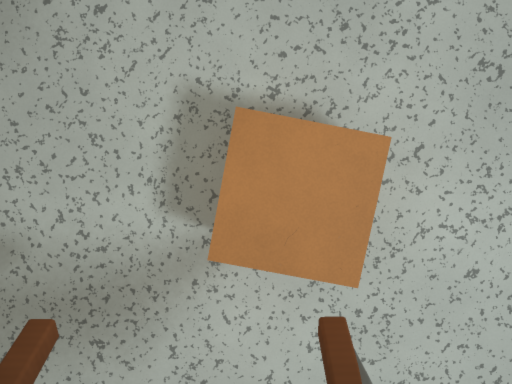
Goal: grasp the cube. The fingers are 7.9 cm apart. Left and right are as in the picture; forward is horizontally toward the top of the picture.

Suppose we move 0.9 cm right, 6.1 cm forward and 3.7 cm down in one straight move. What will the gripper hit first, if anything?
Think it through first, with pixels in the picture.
Path of the gripper's tip: (188, 326) to (223, 129)
Height above the table: 7.3 cm to 3.7 cm
After 3.7 cm, a finger hits the cube at (344, 221).
Answer: The cube

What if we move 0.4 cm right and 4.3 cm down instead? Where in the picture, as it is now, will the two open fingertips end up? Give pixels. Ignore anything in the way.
(115, 283) and (313, 282)

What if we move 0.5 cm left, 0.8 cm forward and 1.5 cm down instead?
(59, 286) and (295, 284)

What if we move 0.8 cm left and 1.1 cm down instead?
(47, 313) and (287, 311)

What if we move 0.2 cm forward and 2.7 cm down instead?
(90, 292) and (307, 290)
